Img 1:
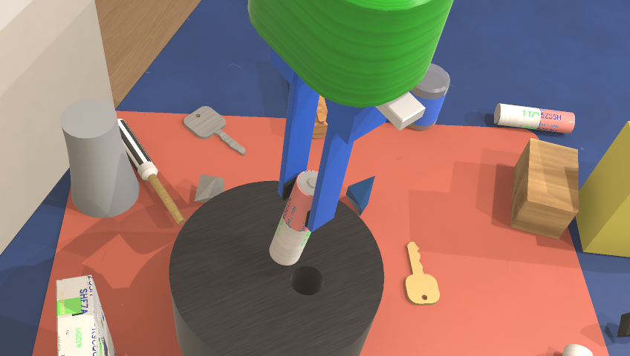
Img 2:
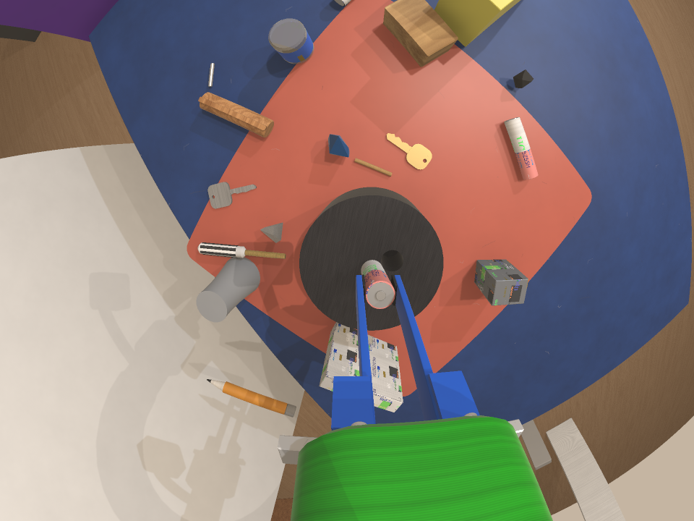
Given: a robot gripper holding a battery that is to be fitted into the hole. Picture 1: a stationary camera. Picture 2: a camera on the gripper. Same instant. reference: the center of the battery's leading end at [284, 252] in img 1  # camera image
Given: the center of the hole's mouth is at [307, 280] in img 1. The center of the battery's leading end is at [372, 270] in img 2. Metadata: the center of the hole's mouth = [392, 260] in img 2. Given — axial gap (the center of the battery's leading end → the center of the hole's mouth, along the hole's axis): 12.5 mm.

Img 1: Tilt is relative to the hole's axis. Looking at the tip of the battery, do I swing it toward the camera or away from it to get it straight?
Away
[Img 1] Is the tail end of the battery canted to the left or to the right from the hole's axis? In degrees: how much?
right, 8.8°
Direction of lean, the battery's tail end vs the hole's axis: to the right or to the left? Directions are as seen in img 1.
right
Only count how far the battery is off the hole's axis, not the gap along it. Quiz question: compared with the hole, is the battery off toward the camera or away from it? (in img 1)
Away from it
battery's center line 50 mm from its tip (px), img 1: [306, 201]
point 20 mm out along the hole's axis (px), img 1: [310, 263]
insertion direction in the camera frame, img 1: [-0.11, 0.61, 0.79]
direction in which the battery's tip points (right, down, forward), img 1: [-0.26, 0.62, 0.74]
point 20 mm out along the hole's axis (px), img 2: [394, 269]
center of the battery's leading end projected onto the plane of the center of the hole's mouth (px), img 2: [371, 265]
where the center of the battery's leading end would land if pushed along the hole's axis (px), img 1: [283, 263]
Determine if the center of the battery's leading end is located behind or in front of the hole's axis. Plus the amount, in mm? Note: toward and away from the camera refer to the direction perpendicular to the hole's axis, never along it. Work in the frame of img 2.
behind, 1.8 mm
